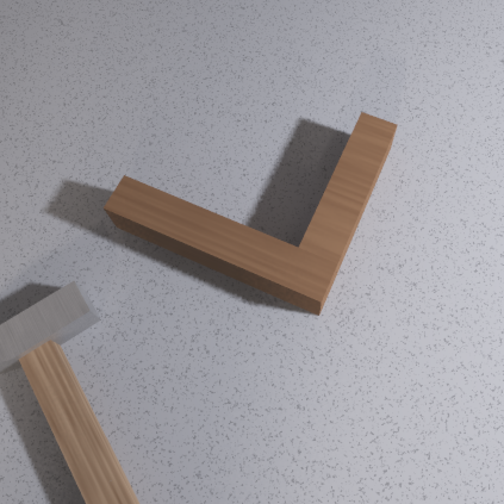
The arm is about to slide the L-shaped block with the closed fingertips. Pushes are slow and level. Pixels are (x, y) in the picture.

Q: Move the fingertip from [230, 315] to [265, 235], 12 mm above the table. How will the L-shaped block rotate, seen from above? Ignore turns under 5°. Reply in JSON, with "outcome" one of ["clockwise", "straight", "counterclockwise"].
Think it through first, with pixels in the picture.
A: In the picture, it goes mostly up.
The center of mass is at [274, 223].
The push's line passes through the center of mass.
Pushing up, through the center of mass, slides it with almost no turn.
Answer: {"outcome": "straight"}
